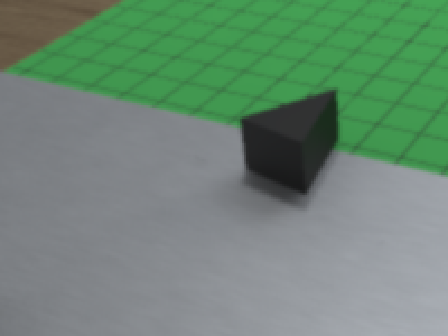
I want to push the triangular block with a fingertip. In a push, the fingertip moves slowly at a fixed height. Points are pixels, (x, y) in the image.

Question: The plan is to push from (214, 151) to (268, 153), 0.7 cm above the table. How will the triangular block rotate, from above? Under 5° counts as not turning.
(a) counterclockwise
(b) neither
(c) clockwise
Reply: a
